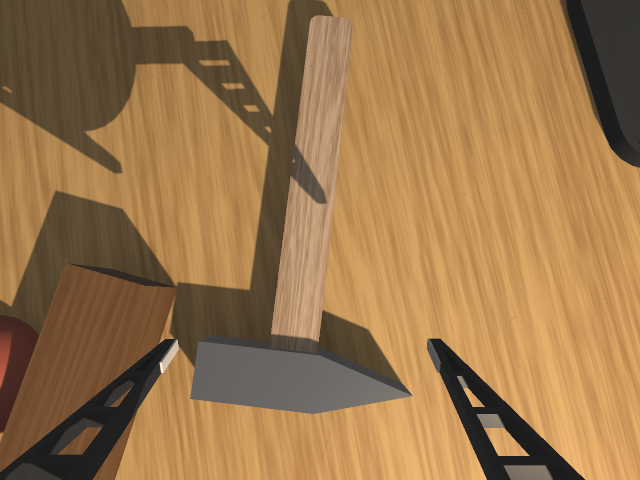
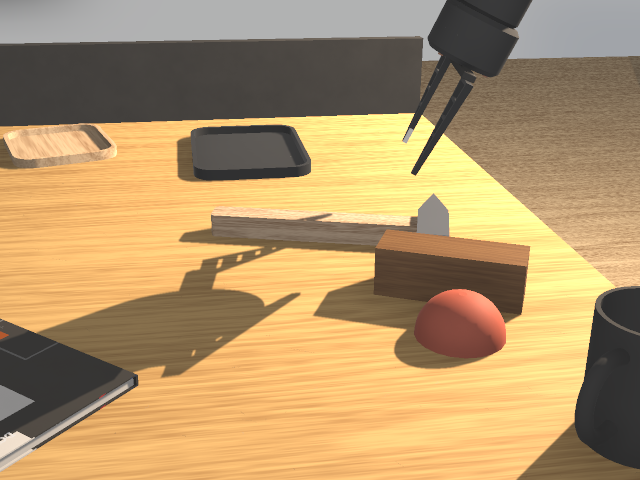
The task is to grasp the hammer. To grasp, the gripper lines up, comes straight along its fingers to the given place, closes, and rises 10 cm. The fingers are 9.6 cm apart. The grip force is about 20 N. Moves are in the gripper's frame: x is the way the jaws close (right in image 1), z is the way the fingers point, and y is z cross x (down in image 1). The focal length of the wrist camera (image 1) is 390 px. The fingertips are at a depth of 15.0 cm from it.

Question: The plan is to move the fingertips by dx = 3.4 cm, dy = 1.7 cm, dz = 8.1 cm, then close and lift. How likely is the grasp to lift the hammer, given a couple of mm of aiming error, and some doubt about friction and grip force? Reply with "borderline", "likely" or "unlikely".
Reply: unlikely
